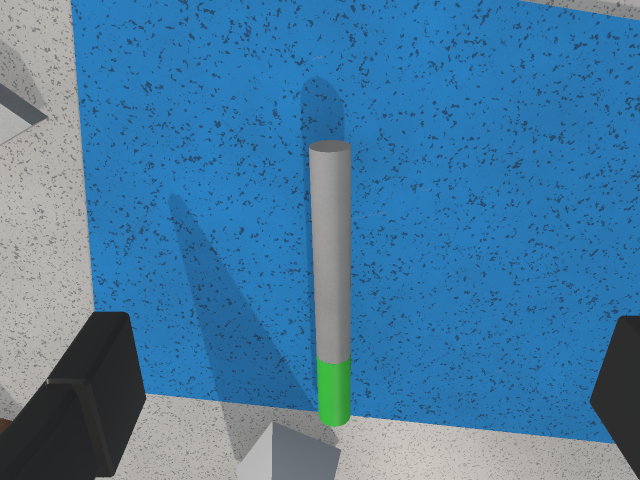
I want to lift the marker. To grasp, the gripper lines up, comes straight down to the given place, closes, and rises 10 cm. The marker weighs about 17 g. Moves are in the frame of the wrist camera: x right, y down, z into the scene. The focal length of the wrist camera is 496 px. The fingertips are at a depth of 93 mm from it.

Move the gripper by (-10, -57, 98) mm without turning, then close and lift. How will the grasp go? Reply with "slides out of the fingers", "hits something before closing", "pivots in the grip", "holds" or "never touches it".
holds

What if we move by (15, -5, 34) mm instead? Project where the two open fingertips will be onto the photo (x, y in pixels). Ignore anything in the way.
(247, 307) and (585, 309)

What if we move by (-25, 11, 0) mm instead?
(7, 414) and (470, 417)

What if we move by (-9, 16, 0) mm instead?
(92, 441) and (554, 444)

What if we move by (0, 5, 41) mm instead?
(194, 340) and (515, 343)

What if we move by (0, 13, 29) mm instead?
(182, 381) and (534, 384)

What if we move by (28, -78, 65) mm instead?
(300, 66) and (572, 68)
